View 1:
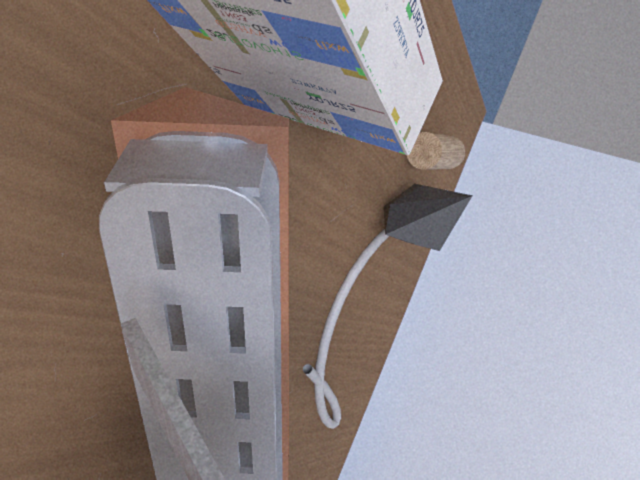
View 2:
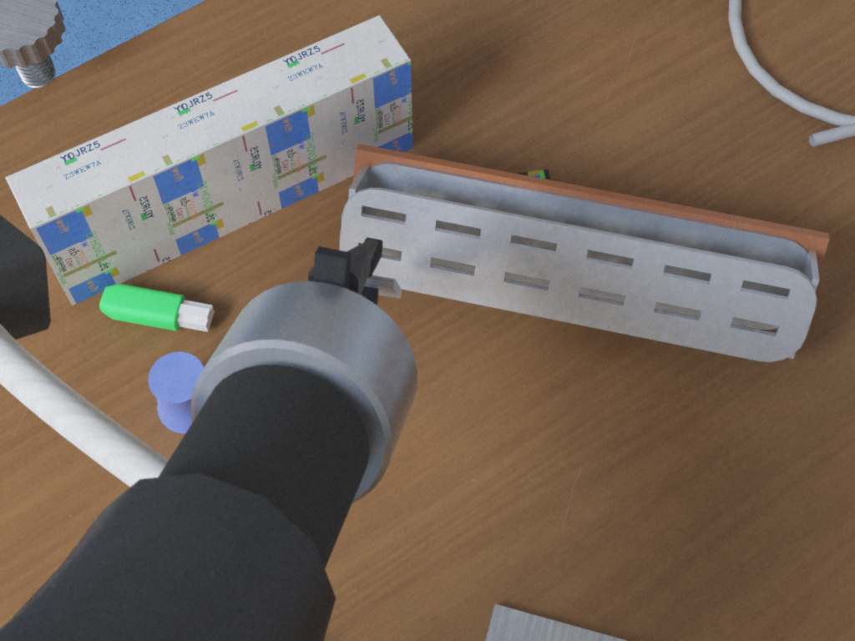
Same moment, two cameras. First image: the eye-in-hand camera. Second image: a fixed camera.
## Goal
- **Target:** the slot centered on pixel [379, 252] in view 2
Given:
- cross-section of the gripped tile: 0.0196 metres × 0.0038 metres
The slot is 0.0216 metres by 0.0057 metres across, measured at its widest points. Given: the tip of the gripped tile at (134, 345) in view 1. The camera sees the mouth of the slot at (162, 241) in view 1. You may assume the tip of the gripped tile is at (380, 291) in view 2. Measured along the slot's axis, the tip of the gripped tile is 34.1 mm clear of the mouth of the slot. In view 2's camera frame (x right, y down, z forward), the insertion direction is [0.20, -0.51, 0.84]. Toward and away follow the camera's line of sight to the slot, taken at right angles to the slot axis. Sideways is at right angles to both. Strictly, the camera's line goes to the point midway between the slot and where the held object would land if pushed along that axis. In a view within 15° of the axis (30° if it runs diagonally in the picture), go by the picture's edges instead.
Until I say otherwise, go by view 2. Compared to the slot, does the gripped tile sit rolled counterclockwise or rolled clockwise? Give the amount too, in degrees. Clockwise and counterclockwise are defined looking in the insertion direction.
1 degree counterclockwise
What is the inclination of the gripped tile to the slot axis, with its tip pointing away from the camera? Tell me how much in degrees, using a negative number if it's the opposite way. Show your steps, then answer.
Tip at (380, 291)
50 mm back along its center line: (373, 283)
If it were straight, that would be at (353, 348)
The difference has a component of 55.7 px towards the camera
At about 1.96 px/mm, that's 55.7 / 1.96 = 28.4 mm
Its tail end leans asin(28.4 / 50) = 35° that way, so its tip points away from the camera
Answer: 35
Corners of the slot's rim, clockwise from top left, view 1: (147, 211), (167, 211), (175, 270), (157, 269)
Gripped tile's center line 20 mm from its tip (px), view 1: (164, 401)
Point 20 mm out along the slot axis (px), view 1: (145, 285)
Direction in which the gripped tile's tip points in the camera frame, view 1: [-0.55, -0.57, 0.61]
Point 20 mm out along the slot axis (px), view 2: (369, 271)
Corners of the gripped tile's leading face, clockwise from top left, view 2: (359, 283), (401, 290), (400, 298), (358, 291)
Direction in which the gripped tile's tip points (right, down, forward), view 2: [0.02, 0.04, 1.00]
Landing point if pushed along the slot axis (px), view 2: (396, 256)
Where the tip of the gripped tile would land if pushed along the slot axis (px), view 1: (164, 263)
